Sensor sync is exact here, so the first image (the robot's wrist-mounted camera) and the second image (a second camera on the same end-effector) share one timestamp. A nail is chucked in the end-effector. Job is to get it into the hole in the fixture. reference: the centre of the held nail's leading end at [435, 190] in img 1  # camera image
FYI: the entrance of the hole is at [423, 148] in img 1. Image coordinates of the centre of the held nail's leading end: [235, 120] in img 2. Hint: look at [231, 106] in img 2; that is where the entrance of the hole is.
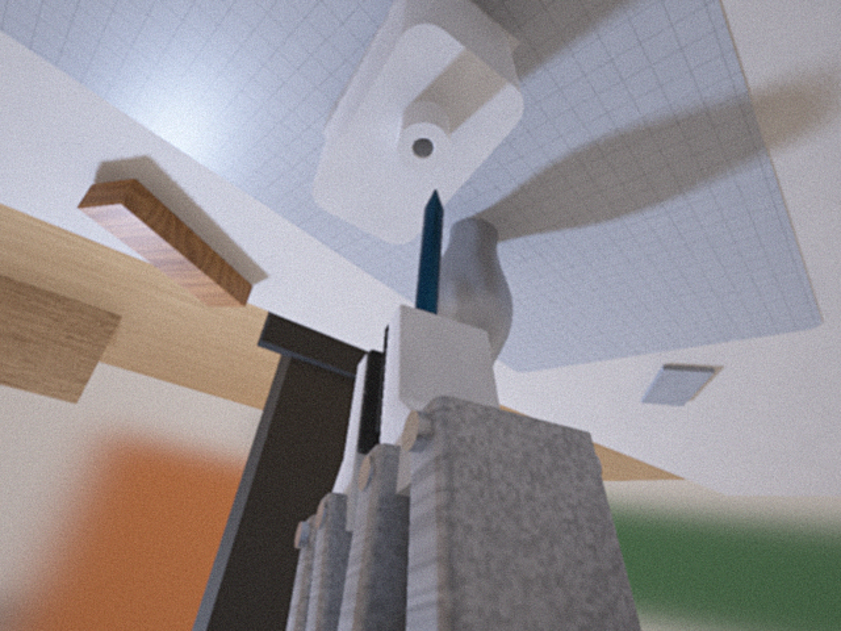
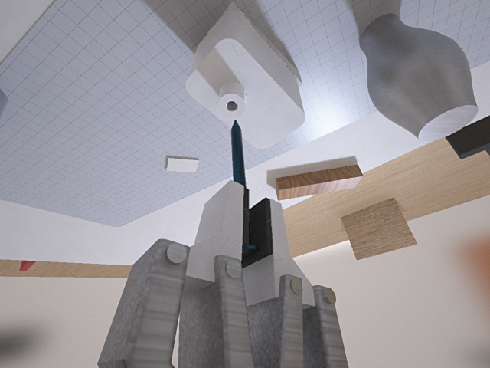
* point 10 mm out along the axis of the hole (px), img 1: [422, 169]
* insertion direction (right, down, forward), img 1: [0.02, -0.77, 0.63]
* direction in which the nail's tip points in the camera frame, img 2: [-0.06, -0.81, 0.58]
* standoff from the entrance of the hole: 16.2 mm
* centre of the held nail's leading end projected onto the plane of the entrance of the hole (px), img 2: [236, 101]
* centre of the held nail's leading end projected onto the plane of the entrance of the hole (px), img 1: [435, 155]

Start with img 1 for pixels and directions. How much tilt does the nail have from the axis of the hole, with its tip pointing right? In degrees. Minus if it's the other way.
3

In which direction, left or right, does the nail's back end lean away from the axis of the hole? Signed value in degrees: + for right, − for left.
-3

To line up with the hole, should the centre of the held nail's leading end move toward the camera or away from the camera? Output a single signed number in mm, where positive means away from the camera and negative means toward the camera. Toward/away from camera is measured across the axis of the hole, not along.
-2.1

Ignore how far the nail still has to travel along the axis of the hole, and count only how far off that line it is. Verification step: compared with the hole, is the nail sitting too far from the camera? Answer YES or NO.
YES

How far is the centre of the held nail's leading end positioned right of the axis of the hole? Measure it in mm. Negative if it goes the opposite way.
3.4

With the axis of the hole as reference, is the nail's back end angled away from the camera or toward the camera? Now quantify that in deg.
away, 5 degrees
